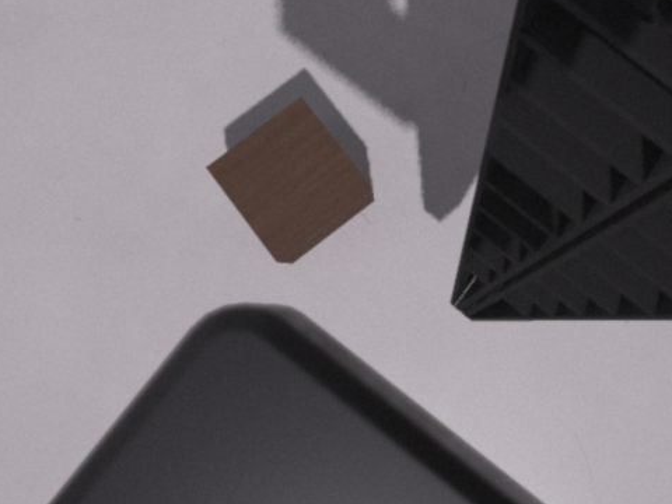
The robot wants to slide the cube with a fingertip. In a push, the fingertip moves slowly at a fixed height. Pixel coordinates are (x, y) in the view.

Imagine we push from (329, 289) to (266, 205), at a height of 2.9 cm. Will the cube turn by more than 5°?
Yes
